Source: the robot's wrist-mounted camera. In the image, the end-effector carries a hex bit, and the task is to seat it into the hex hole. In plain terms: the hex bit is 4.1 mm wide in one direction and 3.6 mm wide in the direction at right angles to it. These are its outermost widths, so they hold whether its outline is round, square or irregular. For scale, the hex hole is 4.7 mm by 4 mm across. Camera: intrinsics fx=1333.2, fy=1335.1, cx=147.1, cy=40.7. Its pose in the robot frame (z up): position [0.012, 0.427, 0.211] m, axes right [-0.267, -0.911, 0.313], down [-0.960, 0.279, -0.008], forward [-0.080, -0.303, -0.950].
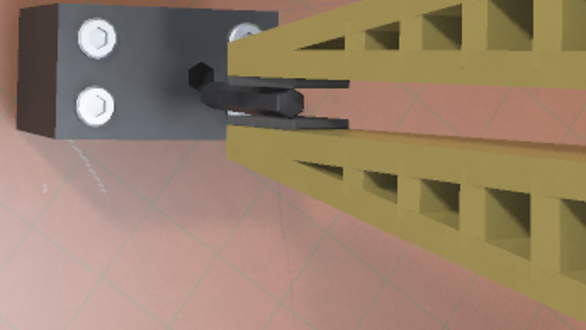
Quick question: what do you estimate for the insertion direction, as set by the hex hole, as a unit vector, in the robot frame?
[0.00, 0.00, -1.00]
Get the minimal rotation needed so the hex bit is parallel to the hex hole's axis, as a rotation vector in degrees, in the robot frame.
[3, -1, 0]
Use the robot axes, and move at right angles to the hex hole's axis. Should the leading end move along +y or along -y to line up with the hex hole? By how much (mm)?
0.4 mm +y
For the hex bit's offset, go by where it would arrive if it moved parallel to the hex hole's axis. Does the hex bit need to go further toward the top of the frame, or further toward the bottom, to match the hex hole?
Further toward the top
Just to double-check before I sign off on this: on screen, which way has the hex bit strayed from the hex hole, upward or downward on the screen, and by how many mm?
Downward, 2.5 mm
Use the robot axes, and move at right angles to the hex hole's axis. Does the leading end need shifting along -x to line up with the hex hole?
no
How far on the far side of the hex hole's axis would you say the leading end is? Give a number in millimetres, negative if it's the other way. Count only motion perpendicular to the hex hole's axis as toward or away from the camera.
1.4
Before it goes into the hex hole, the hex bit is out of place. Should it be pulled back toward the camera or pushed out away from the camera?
Pulled back
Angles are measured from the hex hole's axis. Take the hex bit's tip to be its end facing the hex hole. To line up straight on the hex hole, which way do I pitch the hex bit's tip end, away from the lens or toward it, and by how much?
Toward the lens, 3°
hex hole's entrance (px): [201, 77]
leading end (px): [212, 95]
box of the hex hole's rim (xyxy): [188, 62, 214, 92]
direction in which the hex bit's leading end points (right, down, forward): [-0.26, 0.01, 0.97]
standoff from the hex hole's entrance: 1.2 mm
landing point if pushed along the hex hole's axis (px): [209, 94]
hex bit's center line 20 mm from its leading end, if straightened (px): [265, 99]
